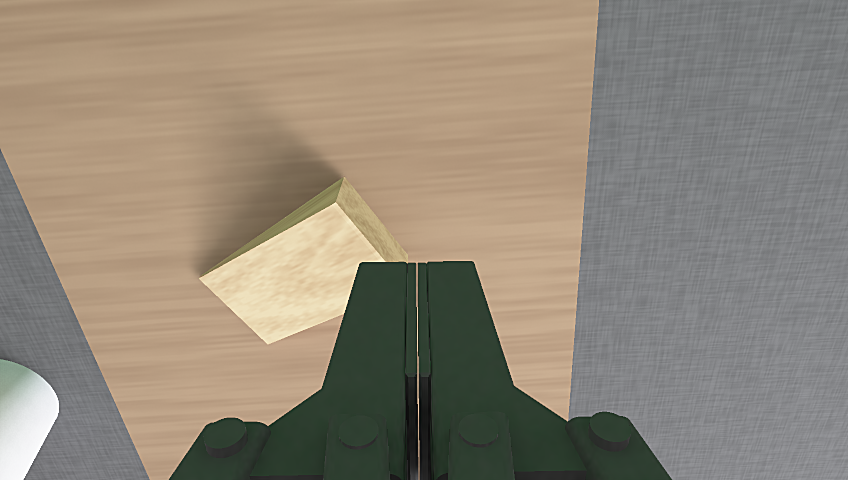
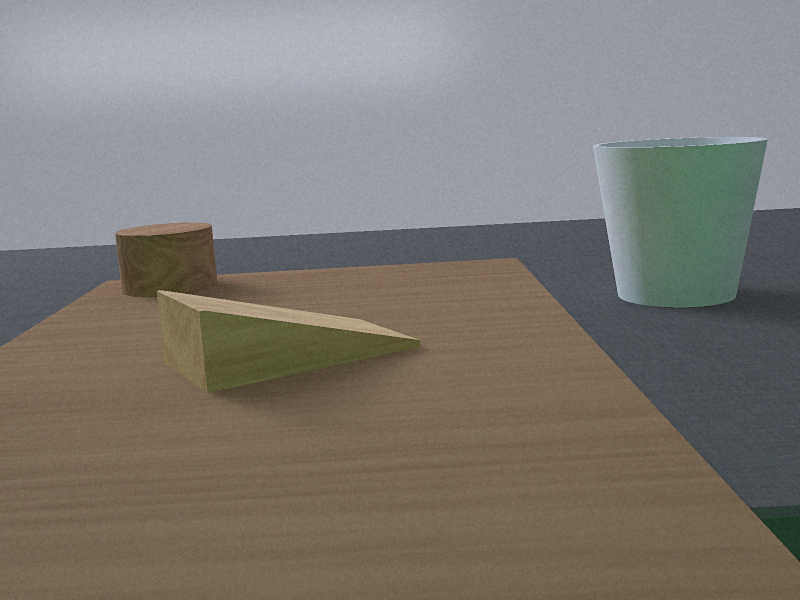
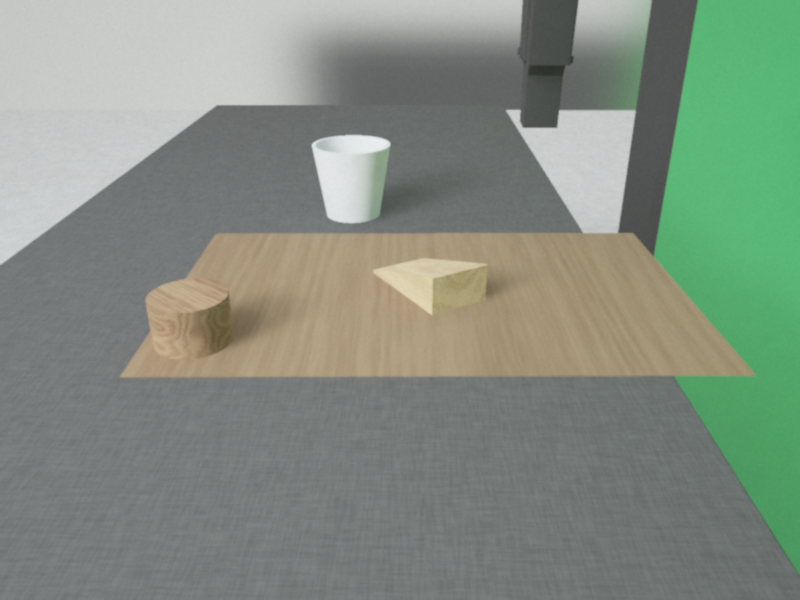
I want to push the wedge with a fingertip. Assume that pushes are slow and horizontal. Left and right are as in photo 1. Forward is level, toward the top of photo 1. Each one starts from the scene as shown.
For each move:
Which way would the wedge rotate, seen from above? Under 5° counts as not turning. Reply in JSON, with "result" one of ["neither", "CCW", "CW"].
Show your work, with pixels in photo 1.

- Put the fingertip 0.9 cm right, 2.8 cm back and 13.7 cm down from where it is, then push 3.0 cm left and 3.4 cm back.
Center of mass: (320, 262)
Path: (436, 189) to (373, 254)
Looking along the push, its line passes 1.6 cm left of the center of mass.
Pushing on the left turns it clockwise.
Answer: {"result": "CW"}

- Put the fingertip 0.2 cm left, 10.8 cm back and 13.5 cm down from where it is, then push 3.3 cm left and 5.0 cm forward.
Center of mass: (320, 262)
Path: (412, 333) to (343, 250)
Looking along the push, its line passes 1.6 cm right of the center of mass.
Pushing on the right turns it counterclockwise.
Answer: {"result": "CCW"}

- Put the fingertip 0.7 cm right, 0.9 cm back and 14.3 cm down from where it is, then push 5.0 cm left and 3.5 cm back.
Center of mass: (320, 262)
Path: (430, 145) to (325, 216)
Looking along the push, its line passes 1.7 cm right of the center of mass.
Pushing on the right turns it counterclockwise.
Answer: {"result": "CCW"}

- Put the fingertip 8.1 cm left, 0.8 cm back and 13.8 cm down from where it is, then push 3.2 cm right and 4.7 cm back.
Center of mass: (320, 262)
Path: (232, 146) to (315, 240)
Looking along the push, its line passes 0.7 cm left of the center of mass.
Pushing on the left turns it clockwise.
Answer: {"result": "CW"}

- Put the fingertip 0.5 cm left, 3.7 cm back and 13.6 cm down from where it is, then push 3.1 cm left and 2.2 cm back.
Center of mass: (320, 262)
Path: (404, 209) to (340, 250)
Looking along the push, its line passes 0.1 cm right of the center of mass.
That leaves almost no lever to turn it.
Answer: {"result": "neither"}

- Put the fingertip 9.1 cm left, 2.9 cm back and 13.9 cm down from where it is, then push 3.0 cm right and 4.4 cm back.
Center of mass: (320, 262)
Path: (215, 191) to (293, 273)
Looking along the push, its line passes 1.4 cm right of the center of mass.
Pushing on the right turns it counterclockwise.
Answer: {"result": "CCW"}
